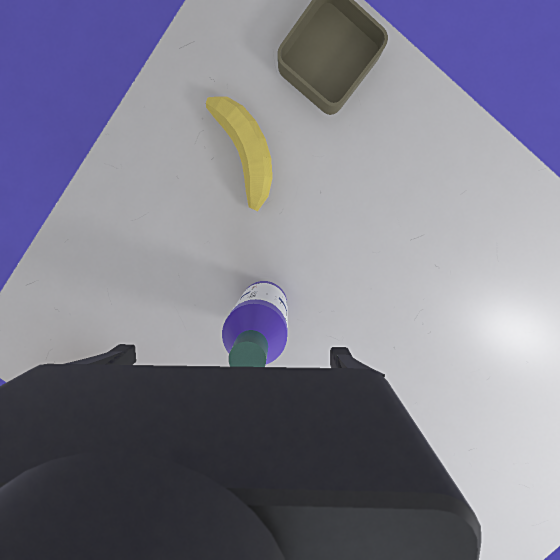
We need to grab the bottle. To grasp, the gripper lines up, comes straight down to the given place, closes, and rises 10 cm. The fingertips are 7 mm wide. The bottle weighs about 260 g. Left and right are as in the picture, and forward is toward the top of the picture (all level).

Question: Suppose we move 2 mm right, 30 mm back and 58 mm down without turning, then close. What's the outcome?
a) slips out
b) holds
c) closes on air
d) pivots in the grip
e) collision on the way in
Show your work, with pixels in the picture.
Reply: Open fingertips: (181, 359) and (320, 361)
Their height above the table: 173 mm
Way in: clear.
Between the pads: nothing. They close 3 mm short of it.
Answer: c
